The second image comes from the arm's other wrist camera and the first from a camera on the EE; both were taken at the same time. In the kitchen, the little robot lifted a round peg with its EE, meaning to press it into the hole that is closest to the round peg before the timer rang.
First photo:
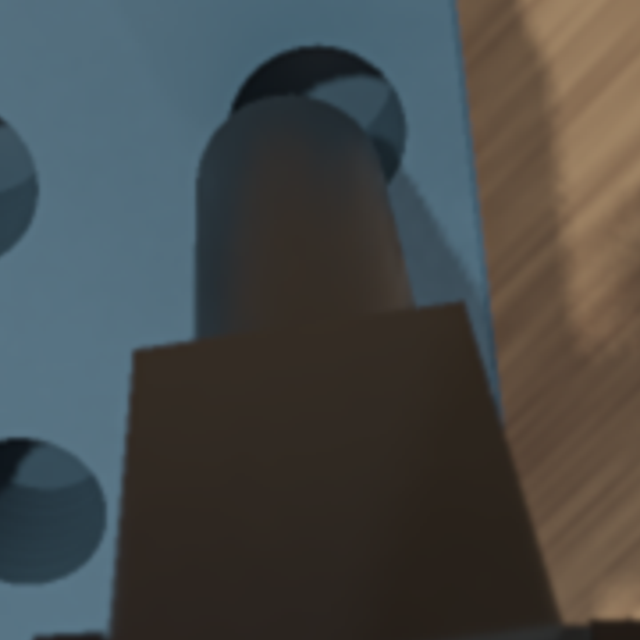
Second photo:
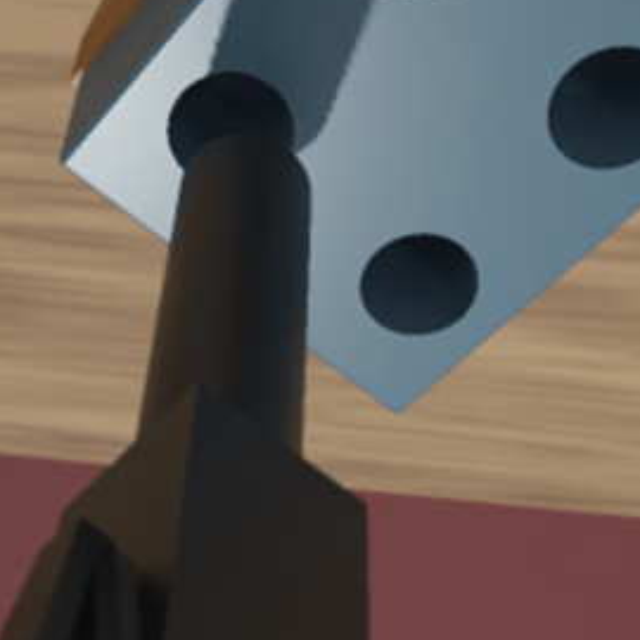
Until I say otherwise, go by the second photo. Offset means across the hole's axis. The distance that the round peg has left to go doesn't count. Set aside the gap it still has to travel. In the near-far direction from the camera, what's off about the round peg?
It's too far from the camera.
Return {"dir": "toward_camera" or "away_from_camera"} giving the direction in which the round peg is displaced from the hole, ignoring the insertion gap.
{"dir": "away_from_camera"}
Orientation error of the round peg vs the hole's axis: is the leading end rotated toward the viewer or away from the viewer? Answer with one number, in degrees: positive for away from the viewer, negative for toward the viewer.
0
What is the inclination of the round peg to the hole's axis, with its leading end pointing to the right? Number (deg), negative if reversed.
2
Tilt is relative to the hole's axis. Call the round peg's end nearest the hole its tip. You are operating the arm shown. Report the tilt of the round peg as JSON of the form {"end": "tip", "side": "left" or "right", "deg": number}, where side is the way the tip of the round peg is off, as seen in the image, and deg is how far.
{"end": "tip", "side": "right", "deg": 2}
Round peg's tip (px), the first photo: (290, 187)
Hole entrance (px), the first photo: (317, 133)
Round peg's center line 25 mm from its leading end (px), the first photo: (301, 288)
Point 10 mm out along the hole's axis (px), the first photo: (320, 168)
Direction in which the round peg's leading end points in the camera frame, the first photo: [-0.08, -0.44, 0.90]
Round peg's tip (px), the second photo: (245, 195)
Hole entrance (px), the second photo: (230, 133)
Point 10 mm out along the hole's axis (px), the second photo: (227, 171)
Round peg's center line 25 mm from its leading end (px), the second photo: (233, 308)
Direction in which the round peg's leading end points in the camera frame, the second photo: [0.05, -0.67, 0.74]
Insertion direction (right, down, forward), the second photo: [0.03, -0.67, 0.74]
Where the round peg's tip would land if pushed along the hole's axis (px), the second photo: (247, 144)
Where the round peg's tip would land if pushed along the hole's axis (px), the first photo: (288, 140)
